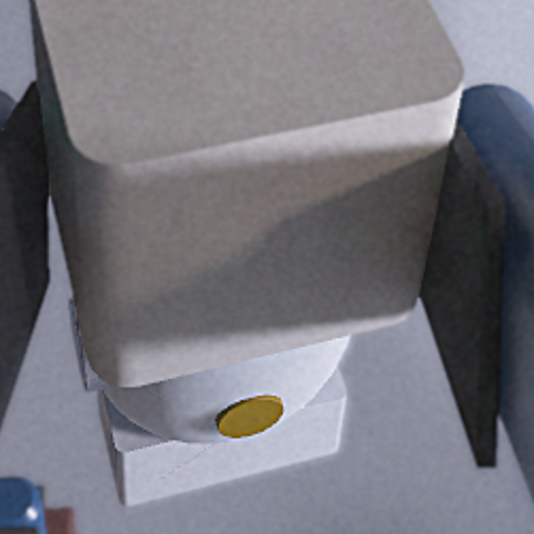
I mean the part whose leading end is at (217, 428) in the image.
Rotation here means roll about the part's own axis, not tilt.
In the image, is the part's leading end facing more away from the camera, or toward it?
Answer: away
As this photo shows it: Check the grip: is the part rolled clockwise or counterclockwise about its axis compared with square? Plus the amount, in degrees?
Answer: counterclockwise, 15.9°
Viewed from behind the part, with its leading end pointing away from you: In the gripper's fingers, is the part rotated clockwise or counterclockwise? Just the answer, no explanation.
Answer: counterclockwise
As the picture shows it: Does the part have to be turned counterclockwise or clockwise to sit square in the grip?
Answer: clockwise
